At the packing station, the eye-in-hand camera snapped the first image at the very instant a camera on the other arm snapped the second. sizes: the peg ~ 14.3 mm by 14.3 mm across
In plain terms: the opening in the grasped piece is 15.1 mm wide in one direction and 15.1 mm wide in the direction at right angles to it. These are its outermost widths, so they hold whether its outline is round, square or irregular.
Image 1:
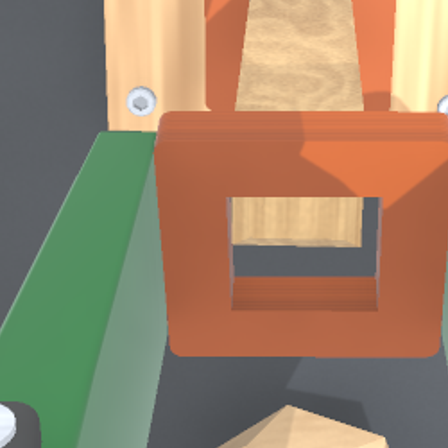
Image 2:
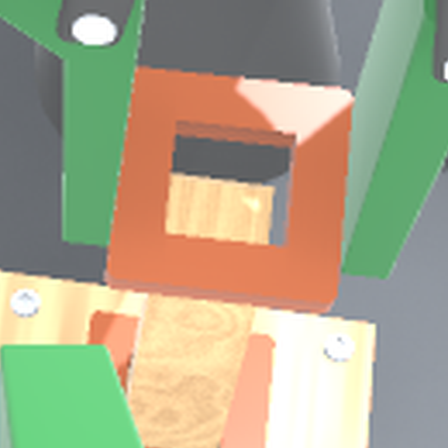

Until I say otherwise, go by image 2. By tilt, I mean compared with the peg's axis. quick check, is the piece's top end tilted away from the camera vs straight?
no

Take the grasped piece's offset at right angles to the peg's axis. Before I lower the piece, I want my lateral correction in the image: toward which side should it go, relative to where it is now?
The left.

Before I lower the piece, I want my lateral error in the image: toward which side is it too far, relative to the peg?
The right.
